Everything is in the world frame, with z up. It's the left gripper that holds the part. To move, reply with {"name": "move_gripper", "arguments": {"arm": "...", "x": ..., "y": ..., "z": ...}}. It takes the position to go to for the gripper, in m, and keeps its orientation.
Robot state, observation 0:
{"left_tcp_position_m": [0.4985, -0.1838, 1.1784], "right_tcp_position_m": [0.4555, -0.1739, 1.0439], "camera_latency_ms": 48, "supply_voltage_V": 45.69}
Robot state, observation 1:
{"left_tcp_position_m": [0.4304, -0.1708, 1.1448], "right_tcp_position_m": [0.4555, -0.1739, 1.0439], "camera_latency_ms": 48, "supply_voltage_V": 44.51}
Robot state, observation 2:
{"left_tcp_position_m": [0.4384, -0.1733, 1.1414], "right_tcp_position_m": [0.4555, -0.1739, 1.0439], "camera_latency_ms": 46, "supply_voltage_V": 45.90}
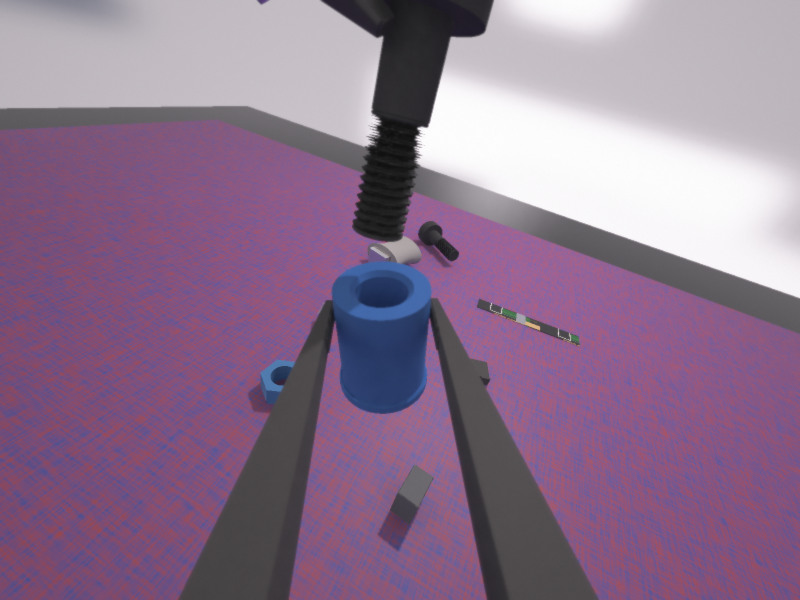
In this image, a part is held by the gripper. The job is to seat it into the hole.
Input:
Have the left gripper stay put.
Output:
{"name": "move_gripper", "arguments": {"arm": "left", "x": 0.4384, "y": -0.1733, "z": 1.1414}}
